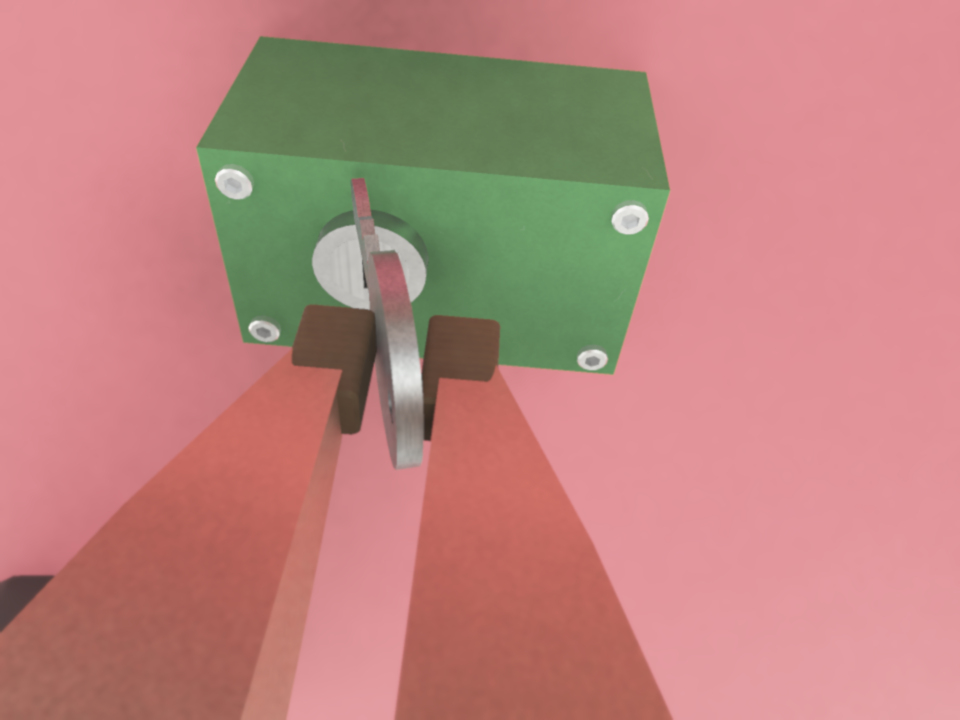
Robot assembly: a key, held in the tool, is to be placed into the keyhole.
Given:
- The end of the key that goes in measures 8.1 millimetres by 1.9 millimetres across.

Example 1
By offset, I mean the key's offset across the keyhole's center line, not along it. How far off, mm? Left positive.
5.4 mm
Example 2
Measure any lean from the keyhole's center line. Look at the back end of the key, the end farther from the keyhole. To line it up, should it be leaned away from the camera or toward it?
Away
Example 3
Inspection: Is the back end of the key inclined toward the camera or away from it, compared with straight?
The back end is inclined 8.4° toward the camera.
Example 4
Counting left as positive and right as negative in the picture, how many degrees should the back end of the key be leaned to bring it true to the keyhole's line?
14.2°
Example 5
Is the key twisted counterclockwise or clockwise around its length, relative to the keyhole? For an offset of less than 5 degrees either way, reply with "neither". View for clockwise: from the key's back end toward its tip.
neither
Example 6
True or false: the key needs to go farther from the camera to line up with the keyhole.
True
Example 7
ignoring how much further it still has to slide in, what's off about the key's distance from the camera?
it's too close
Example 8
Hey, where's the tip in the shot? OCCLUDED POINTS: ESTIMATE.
(356, 187)
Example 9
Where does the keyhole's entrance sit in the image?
(369, 270)
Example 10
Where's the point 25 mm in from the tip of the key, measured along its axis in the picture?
(377, 282)
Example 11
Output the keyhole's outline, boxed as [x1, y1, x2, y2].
[361, 251, 376, 289]
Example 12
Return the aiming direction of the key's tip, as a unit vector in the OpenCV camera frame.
[-0.23, -0.68, 0.70]
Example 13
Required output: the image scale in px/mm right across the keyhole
5.8
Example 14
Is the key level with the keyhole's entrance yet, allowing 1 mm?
yes
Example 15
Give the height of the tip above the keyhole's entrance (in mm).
0.5
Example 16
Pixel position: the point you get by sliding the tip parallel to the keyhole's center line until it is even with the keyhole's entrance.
(357, 185)
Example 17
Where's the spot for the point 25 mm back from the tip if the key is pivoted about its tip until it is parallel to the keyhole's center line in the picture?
(326, 294)
